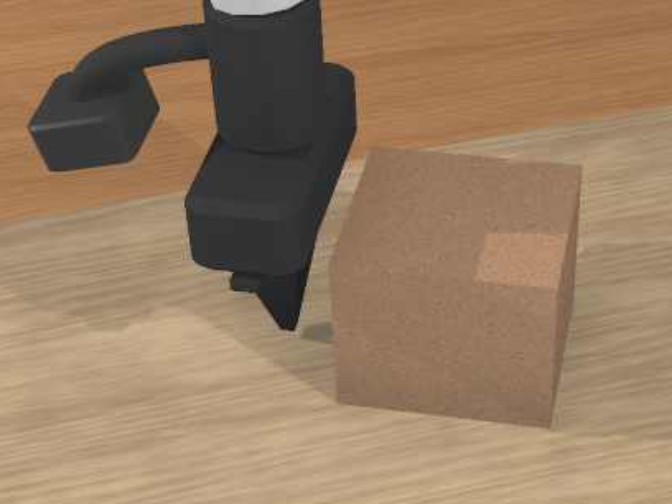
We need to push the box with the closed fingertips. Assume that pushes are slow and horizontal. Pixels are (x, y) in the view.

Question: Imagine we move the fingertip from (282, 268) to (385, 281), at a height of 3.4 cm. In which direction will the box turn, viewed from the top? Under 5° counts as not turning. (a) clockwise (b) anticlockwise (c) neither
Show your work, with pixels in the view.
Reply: In the view, it goes mostly right.
The center of mass is at (459, 284). Projected to the push's height, it's at (459, 290).
The push's line passes through the center of mass.
Pushing right, through the center of mass, slides it with almost no turn.
Answer: c
